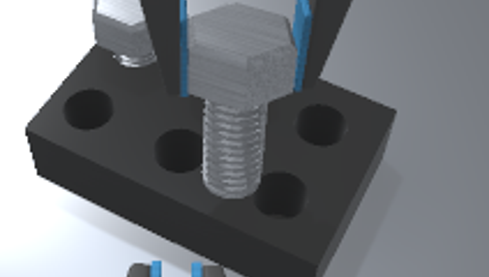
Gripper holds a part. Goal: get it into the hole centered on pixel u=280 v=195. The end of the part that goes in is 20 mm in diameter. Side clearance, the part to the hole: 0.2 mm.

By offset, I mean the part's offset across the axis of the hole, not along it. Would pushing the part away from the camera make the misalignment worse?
No
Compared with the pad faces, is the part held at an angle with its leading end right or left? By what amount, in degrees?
2.0° left
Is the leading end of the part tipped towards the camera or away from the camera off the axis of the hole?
Towards
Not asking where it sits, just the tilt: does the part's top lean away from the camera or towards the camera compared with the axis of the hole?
Away
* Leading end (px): [231, 179]
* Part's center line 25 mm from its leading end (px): [235, 121]
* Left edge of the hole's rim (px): [252, 192]
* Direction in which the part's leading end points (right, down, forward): [-0.05, 0.76, 0.65]
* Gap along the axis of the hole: 17 mm
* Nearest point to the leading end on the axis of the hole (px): [284, 167]
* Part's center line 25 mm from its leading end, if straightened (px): [233, 135]
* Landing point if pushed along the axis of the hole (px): [230, 207]
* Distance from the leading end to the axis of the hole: 19 mm
